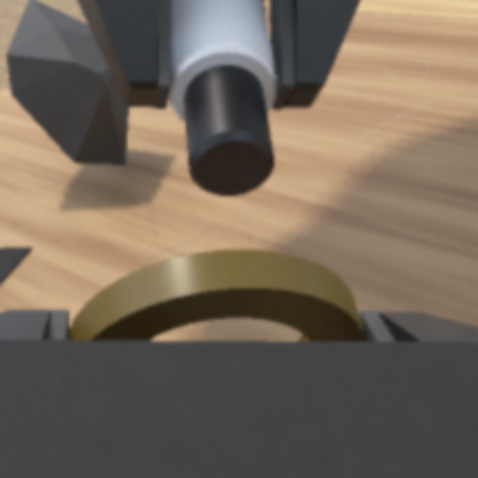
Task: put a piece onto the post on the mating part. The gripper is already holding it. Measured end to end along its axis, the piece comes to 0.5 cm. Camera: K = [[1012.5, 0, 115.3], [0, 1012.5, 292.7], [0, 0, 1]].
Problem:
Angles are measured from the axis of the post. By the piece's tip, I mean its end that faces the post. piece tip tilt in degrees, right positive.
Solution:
-4
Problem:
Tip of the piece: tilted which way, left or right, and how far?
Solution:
4° to the left
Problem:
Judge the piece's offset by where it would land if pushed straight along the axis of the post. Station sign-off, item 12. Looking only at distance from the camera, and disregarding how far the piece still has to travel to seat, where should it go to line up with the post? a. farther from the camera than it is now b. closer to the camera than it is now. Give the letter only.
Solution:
a
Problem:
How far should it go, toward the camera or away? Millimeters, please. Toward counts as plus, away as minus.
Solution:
-7 mm
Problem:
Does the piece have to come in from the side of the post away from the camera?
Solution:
No
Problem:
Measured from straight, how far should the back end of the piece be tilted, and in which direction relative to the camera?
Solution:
9°, toward the camera
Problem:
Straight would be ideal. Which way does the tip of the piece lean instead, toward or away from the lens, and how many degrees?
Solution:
Toward the lens, 9°
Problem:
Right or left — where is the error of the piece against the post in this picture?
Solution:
Left
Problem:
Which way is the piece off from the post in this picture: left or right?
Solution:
left
